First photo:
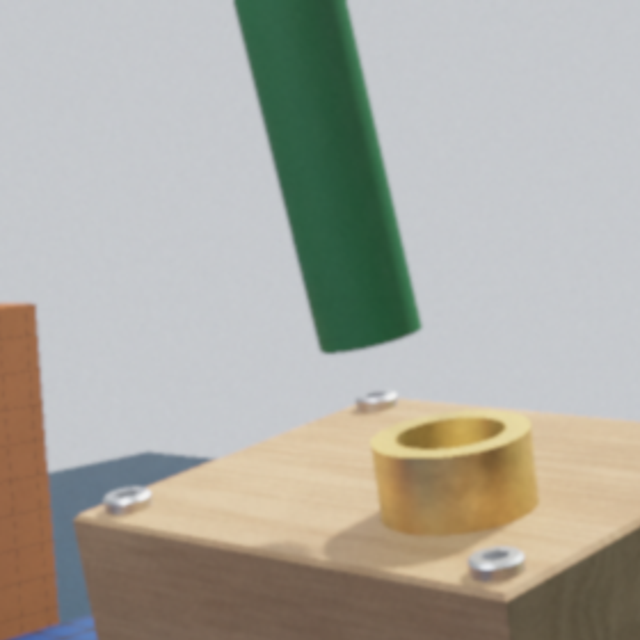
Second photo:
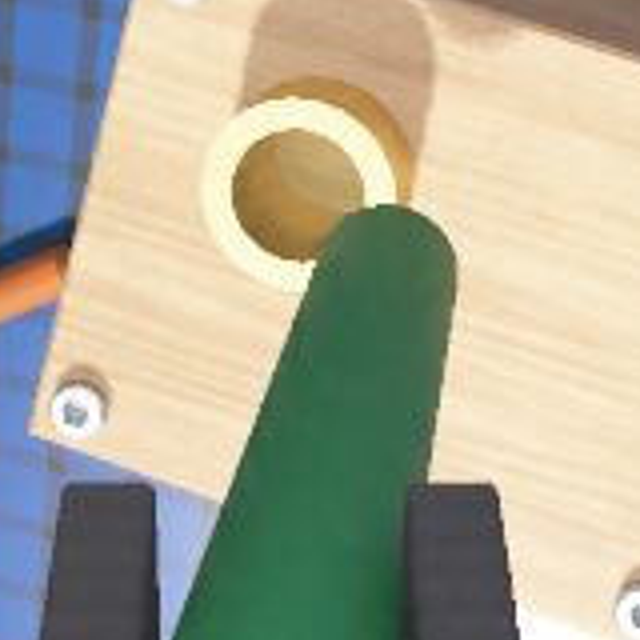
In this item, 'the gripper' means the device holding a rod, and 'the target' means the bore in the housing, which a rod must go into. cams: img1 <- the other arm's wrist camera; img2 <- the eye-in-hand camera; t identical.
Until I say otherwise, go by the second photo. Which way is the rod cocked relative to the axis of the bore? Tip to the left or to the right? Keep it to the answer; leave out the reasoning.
Left
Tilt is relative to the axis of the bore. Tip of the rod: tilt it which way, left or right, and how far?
6.3° to the right
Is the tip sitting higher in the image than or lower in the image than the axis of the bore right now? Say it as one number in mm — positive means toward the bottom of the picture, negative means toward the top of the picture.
3.5
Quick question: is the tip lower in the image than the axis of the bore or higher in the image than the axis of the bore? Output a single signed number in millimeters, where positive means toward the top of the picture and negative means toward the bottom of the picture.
-3.5
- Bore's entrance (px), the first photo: (450, 433)
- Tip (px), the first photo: (371, 338)
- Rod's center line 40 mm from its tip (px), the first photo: (293, 13)
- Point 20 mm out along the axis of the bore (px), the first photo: (430, 272)
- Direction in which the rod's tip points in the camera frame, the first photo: [0.22, 0.93, 0.28]
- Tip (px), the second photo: (387, 272)
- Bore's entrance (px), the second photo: (297, 196)
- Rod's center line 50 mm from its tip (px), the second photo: (328, 496)
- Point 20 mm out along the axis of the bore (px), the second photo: (245, 256)
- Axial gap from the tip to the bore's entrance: 11.1 mm
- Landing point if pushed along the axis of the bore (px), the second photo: (409, 238)
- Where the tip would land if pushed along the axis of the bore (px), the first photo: (382, 424)
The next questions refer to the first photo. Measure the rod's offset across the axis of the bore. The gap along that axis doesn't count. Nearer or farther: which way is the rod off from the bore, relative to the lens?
Farther
